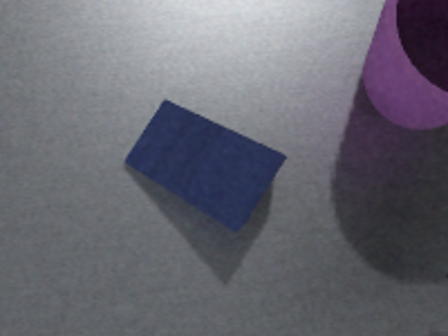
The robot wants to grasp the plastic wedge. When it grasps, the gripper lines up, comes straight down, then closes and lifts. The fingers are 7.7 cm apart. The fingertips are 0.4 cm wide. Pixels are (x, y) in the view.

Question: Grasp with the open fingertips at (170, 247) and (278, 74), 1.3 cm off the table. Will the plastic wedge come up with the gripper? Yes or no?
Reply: Yes
